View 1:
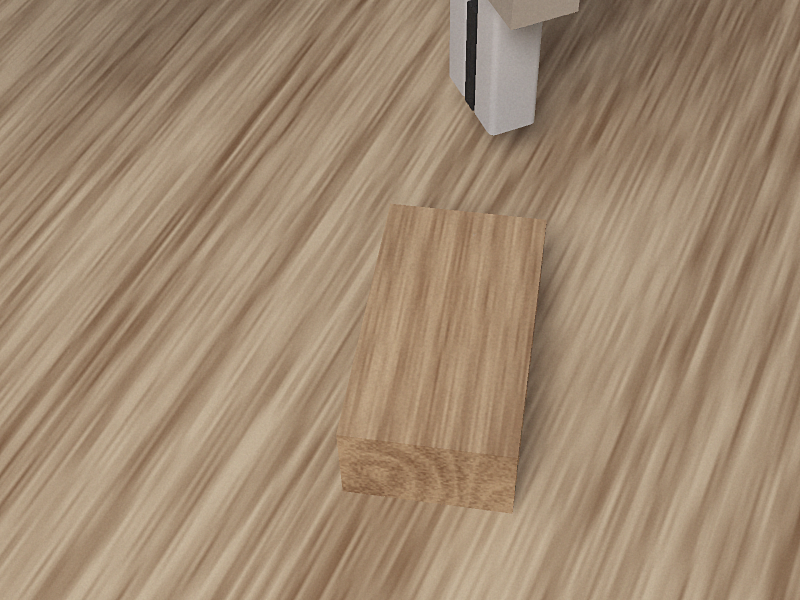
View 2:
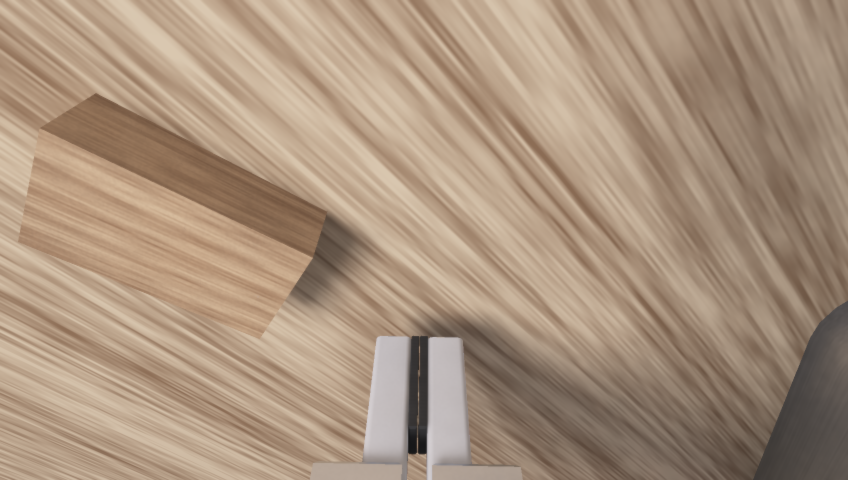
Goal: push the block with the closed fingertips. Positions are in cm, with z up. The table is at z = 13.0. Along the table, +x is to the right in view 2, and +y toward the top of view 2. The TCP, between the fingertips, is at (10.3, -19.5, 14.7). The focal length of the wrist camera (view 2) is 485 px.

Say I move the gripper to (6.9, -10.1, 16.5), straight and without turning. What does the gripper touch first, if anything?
Nothing
